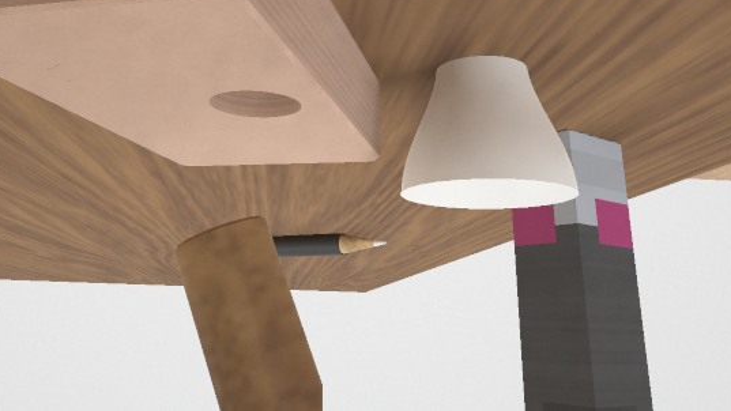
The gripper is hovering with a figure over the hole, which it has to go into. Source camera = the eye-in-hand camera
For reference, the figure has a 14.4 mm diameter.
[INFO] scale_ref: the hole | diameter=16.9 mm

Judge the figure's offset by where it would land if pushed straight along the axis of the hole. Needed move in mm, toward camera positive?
-14.3 mm

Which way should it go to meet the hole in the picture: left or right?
Right

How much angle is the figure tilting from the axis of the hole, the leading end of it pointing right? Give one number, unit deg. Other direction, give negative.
-22
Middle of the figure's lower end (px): [219, 233]
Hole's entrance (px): [255, 104]
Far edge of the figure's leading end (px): [220, 239]
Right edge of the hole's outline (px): [301, 107]
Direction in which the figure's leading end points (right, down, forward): [-0.35, -0.87, 0.34]
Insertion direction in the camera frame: [0.03, -0.93, 0.36]
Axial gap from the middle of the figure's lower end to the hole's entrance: 24.5 mm
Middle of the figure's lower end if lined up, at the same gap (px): [246, 244]
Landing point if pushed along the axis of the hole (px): [231, 78]
